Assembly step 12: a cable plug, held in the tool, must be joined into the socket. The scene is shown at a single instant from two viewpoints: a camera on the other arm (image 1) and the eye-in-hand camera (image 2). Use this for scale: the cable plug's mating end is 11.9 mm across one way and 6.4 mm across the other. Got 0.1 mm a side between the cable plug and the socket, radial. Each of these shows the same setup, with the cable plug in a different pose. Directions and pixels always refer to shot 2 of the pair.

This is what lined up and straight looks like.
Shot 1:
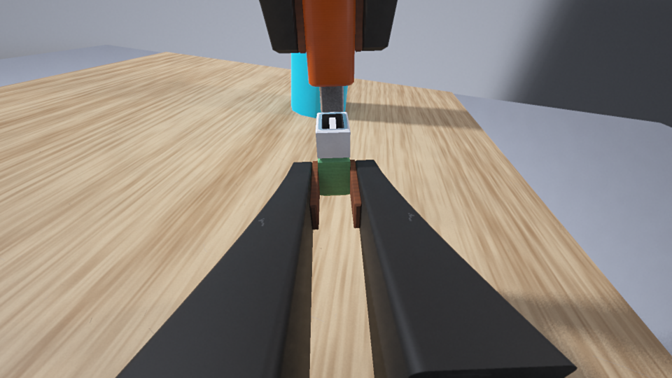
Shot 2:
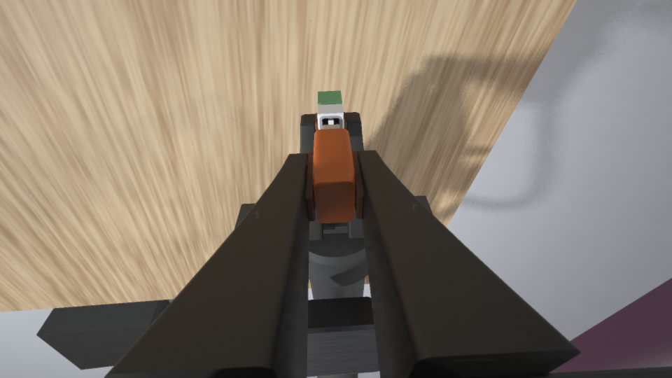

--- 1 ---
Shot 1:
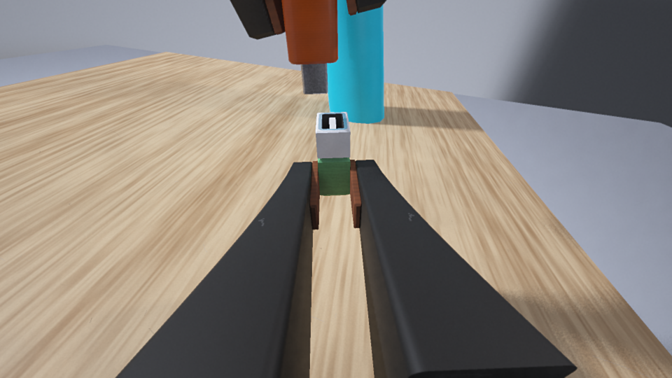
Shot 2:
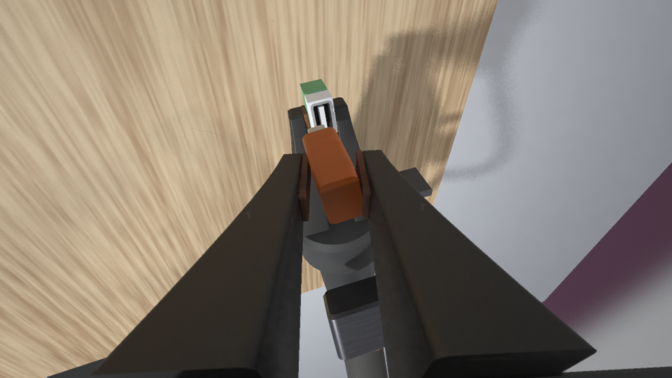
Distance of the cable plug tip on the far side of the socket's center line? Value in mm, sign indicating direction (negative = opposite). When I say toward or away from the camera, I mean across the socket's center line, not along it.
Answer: 1.8

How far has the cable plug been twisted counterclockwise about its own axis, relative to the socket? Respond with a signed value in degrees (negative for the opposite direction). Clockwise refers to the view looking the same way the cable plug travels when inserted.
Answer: 3

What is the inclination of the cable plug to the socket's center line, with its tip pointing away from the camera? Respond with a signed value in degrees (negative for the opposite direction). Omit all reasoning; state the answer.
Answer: 0

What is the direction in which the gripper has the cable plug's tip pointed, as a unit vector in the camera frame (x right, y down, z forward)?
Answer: [-0.24, -0.62, 0.75]
